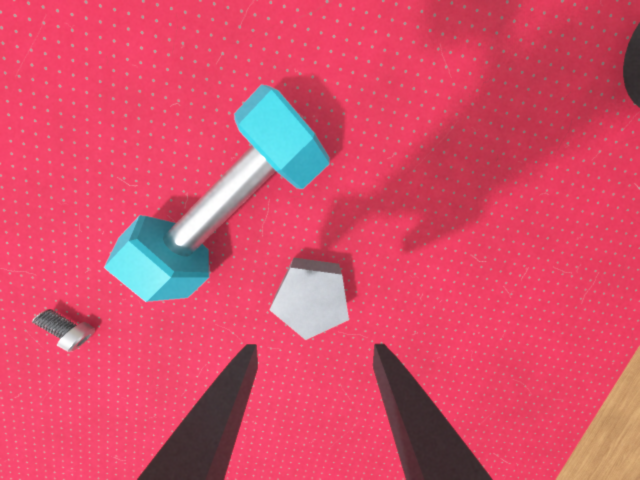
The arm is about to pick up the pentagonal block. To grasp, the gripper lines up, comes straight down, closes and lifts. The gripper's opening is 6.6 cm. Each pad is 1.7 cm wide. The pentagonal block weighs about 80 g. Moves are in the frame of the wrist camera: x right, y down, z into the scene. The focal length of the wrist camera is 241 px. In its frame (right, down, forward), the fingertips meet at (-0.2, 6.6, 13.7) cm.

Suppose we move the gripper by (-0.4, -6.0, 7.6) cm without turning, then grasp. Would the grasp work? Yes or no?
No
